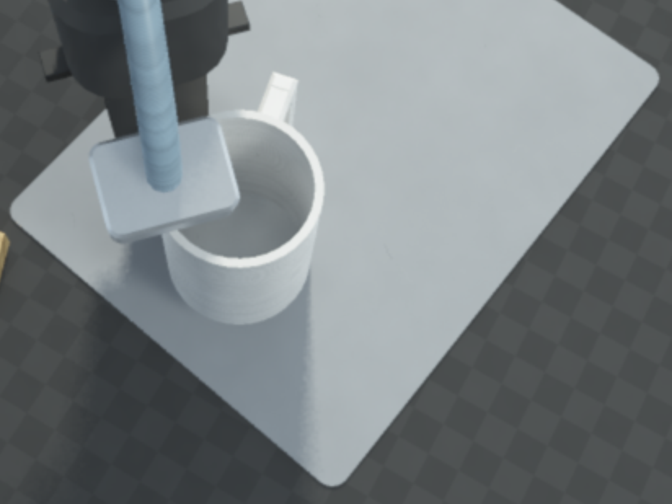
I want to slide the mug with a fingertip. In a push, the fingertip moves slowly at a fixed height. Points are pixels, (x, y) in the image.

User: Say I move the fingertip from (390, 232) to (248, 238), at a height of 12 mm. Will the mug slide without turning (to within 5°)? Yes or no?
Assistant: Yes

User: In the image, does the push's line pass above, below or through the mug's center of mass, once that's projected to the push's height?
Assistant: Through it

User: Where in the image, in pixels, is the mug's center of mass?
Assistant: (243, 216)

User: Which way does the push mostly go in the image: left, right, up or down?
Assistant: left
